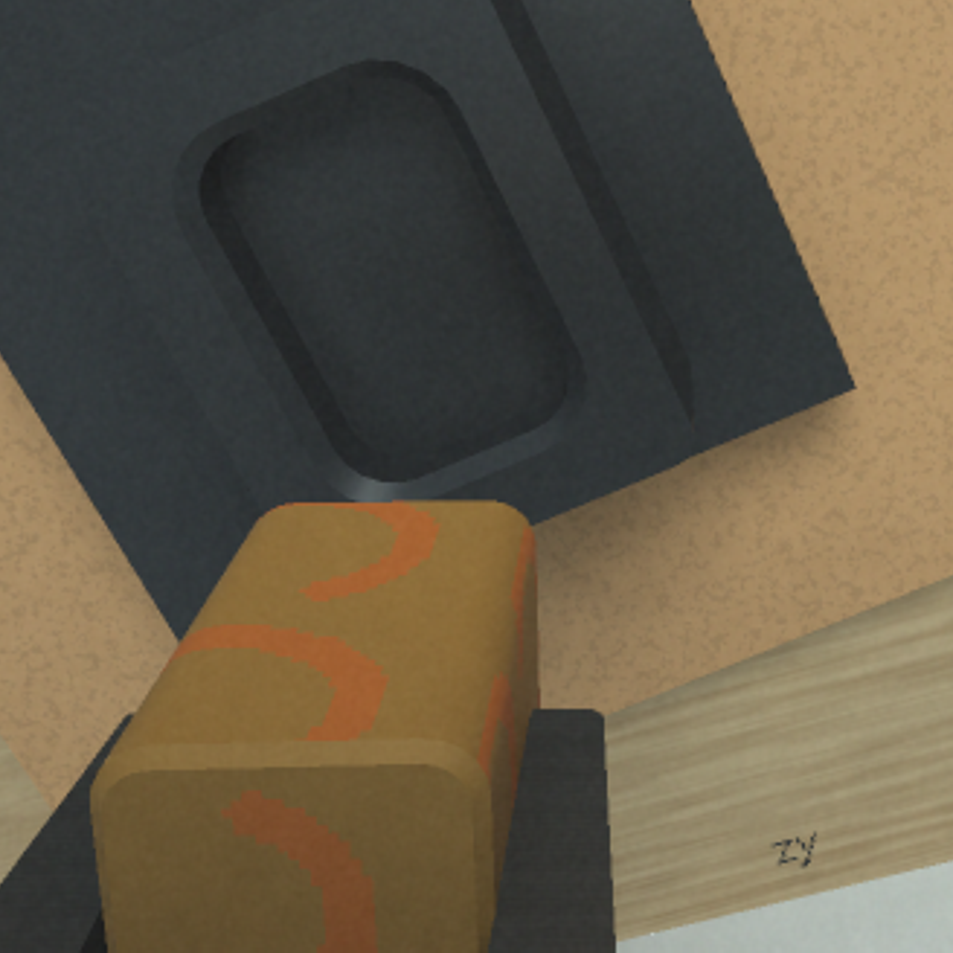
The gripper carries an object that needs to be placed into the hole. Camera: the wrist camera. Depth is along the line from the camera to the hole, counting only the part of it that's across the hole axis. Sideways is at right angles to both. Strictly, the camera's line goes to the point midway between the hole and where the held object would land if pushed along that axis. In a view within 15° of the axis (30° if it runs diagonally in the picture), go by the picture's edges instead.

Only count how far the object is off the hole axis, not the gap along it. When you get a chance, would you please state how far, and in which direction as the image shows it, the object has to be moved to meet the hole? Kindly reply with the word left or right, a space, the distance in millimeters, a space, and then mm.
left 12.1 mm
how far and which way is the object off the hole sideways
12.1 mm right
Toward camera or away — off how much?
9.2 mm away from the camera.
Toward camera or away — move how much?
9.2 mm toward the camera.
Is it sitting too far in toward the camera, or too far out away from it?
Too far out away from it
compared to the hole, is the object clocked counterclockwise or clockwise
clockwise
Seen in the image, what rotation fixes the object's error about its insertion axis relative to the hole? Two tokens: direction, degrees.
anticlockwise 24.0
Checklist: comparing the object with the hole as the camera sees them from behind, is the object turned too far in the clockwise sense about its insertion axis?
Yes
